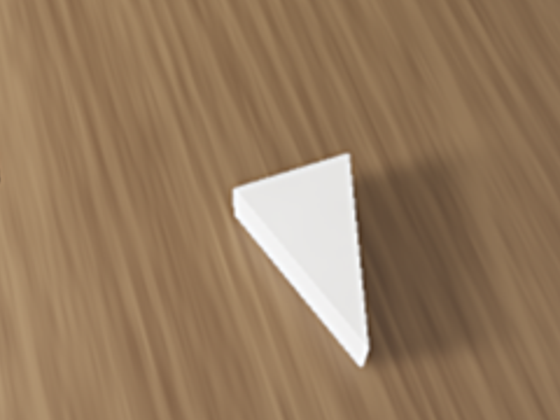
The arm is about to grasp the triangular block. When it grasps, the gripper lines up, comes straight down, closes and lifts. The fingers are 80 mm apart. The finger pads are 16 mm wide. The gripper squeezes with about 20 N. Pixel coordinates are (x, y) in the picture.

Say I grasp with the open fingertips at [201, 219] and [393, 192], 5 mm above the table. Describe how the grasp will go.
It's held firmly, and lifts cleanly.
